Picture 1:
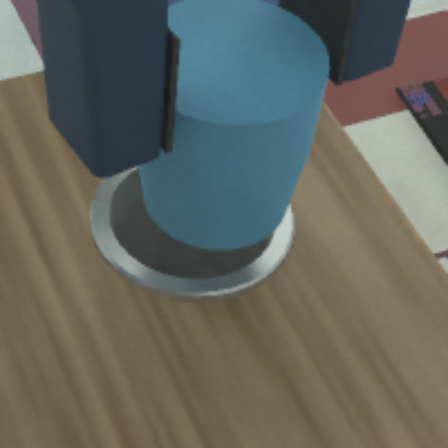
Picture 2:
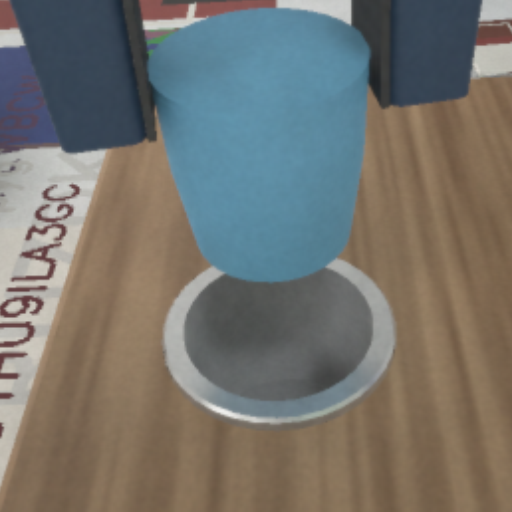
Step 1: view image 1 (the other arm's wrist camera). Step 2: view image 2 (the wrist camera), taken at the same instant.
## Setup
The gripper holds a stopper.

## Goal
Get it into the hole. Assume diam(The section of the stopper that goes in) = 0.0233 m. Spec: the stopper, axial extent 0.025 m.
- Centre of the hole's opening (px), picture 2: [277, 323]
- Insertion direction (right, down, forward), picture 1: [-0.02, 0.74, 0.67]

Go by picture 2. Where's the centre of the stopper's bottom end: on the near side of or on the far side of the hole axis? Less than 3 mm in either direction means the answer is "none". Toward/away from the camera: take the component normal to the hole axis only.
Far side

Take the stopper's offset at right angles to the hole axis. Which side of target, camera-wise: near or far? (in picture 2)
Far.
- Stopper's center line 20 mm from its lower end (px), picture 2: [261, 93]
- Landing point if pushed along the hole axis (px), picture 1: [210, 245]
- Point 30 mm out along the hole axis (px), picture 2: [261, 125]
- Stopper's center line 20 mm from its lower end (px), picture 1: [226, 86]
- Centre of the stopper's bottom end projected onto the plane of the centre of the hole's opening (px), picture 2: [277, 287]
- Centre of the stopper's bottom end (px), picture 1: [215, 195]
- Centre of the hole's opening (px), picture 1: [192, 214]
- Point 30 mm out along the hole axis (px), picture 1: [205, 57]
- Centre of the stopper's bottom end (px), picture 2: [273, 228]

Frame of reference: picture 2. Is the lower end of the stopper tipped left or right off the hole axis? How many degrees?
0°

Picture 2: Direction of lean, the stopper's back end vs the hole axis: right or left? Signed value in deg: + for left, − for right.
0
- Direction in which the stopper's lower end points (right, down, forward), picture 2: [0.08, 0.83, 0.55]

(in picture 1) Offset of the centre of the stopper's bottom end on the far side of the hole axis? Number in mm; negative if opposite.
-5.7

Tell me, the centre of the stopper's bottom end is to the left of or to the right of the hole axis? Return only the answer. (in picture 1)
Right

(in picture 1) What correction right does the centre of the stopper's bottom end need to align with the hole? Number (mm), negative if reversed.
-3.0
